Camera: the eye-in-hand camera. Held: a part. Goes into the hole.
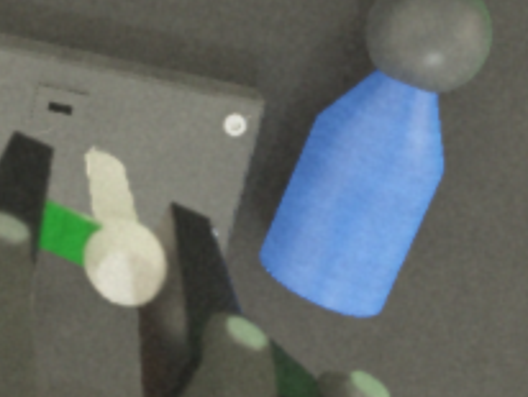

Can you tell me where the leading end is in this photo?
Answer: [102, 150]
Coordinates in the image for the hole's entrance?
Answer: [60, 108]
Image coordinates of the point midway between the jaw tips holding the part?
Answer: [95, 208]
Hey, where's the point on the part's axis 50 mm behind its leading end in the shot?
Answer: [120, 240]
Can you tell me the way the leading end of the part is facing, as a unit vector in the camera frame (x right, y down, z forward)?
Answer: [-0.05, -0.13, 0.99]
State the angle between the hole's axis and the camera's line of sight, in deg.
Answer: 15.8°
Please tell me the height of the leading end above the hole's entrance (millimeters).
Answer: 18.8 mm
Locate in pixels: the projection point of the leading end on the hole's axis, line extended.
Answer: [58, 136]
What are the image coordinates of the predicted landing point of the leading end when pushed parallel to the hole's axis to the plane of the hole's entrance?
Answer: [100, 121]
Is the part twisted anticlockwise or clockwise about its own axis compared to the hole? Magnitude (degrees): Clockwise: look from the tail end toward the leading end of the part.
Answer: Can't tell exactly from this view: probably between 28.0° clockwise and 1.0° anticlockwise. I'd look again from closer, or from another side.
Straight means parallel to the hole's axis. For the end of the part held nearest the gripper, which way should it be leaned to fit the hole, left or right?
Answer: left
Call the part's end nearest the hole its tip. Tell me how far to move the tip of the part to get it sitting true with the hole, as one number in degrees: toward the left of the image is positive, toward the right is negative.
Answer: -1.7°
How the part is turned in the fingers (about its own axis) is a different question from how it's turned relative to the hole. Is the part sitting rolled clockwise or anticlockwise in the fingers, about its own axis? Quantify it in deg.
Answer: Can't tell exactly from this view: somewhere between 16.0° clockwise and 13.0° anticlockwise. A closer look or another angle would help.
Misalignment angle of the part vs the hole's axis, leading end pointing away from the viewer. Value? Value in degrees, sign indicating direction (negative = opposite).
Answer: +4.2
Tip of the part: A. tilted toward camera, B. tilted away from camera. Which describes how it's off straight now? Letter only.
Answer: B
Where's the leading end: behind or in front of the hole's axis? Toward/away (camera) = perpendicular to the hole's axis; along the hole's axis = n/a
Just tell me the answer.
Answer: behind
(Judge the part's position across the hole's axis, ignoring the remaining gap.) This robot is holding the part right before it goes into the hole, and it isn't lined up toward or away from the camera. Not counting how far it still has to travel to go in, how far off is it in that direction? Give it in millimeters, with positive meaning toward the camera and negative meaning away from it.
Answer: -2.6 mm
